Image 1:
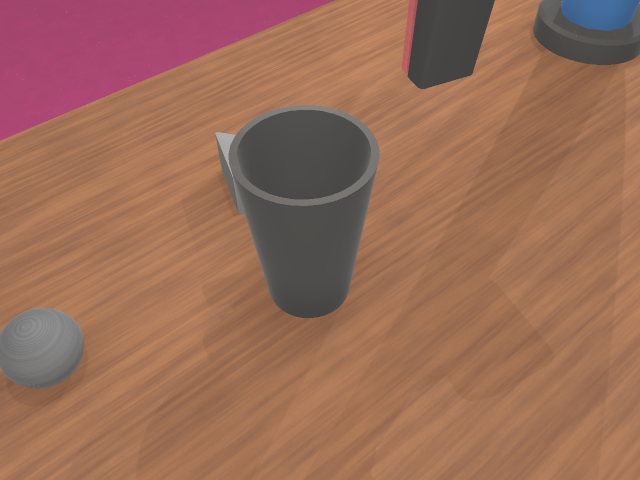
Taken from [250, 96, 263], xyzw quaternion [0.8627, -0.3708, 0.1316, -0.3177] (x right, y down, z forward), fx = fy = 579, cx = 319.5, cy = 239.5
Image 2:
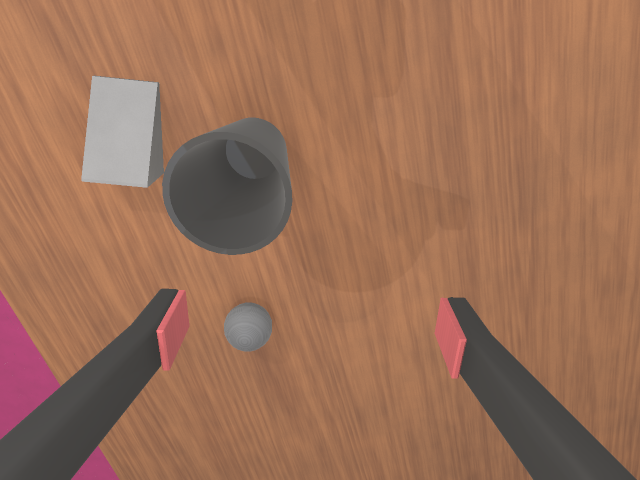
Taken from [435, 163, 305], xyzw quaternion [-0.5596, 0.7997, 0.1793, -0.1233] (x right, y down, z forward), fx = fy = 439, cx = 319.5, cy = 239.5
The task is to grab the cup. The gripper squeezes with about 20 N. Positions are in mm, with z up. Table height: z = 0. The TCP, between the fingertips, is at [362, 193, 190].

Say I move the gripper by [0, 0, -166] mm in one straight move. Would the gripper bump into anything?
No.

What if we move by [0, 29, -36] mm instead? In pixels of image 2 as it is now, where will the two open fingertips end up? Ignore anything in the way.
[148, 278] and [345, 284]

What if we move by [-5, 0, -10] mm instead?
[202, 303] and [432, 309]

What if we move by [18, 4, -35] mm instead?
[183, 219] and [394, 226]

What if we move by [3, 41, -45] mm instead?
[125, 268] and [313, 274]

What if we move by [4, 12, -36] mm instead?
[181, 255] and [382, 261]

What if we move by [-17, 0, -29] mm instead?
[228, 300] and [429, 306]
